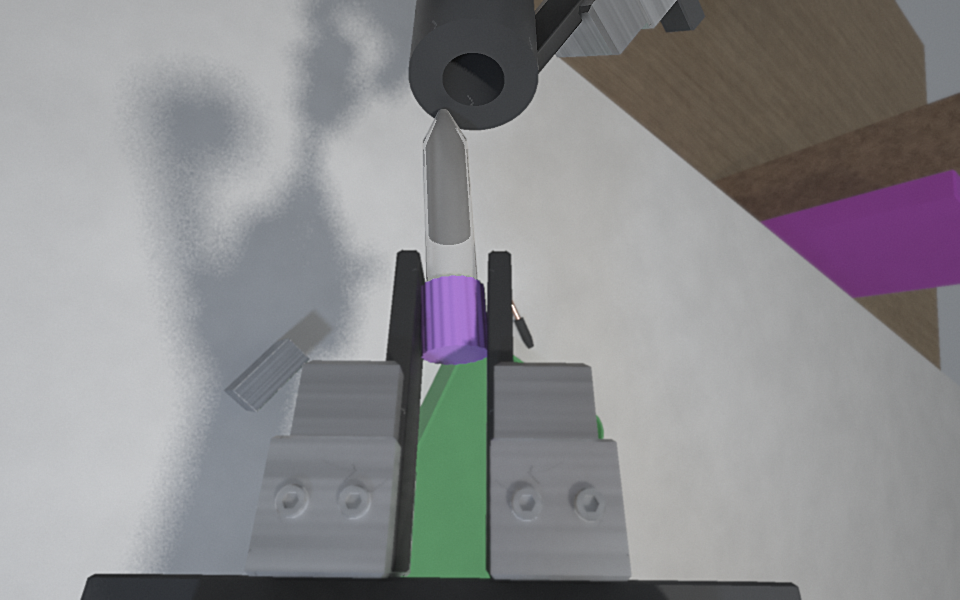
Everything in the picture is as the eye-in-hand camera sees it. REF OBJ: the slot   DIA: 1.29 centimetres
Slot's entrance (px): (473, 80)
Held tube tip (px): (443, 112)
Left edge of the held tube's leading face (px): (437, 112)
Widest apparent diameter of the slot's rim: 62 px
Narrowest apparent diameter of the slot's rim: 53 px
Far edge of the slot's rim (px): (471, 105)
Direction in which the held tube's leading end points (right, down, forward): [-0.07, -0.92, 0.38]
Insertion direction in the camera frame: [0.01, -0.88, 0.48]
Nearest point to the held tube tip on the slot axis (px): (473, 86)
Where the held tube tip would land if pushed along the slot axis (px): (443, 106)
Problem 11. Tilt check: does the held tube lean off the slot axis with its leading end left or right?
Left
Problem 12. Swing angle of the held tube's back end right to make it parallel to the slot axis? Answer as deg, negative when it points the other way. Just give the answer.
-5
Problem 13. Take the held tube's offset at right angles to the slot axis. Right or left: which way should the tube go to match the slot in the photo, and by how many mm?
Right, 6.1 mm
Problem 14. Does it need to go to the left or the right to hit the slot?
right
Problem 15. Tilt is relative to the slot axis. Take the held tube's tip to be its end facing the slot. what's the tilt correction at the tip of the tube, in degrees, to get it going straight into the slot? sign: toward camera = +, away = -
-6°
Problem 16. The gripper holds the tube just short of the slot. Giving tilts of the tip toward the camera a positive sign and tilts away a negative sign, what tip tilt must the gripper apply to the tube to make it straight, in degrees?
-6°
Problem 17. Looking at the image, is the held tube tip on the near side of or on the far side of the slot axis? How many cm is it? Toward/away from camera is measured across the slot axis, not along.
0.72 cm to the far side
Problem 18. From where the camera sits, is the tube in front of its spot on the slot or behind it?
behind
